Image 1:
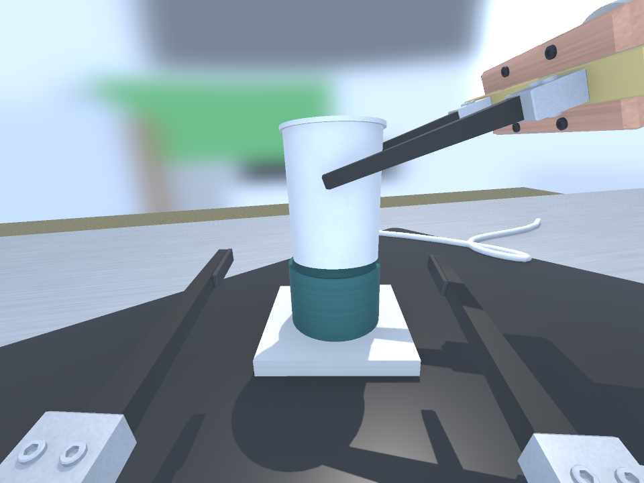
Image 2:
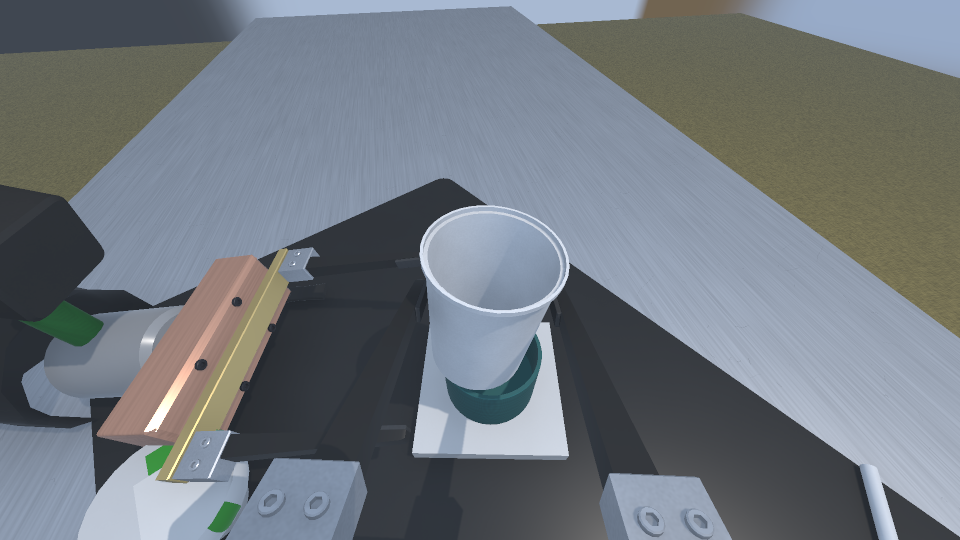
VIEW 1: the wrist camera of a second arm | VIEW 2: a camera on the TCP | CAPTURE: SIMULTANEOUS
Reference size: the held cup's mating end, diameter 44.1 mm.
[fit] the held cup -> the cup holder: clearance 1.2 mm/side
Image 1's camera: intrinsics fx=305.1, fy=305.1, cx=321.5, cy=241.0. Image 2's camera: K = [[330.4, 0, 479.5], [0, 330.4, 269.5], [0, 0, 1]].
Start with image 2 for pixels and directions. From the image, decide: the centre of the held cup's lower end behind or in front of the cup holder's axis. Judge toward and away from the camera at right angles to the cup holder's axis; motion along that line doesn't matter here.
in front
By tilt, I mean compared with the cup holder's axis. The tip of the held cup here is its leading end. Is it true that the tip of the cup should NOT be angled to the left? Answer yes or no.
yes
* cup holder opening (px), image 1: [334, 259]
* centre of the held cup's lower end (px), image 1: [335, 256]
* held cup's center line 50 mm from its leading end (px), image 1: [333, 158]
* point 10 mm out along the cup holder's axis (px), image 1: [333, 242]
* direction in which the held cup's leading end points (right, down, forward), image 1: [0.03, 0.98, 0.21]
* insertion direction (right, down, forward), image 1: [0.03, 0.95, 0.31]
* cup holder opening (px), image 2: [491, 349]
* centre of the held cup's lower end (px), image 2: [477, 345]
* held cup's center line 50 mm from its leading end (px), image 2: [490, 279]
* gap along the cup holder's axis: 0.47 cm
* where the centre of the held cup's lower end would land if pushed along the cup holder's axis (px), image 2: [477, 350]
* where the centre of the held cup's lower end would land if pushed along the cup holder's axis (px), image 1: [335, 264]
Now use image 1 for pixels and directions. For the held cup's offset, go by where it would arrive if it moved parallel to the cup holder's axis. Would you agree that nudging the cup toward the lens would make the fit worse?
Yes
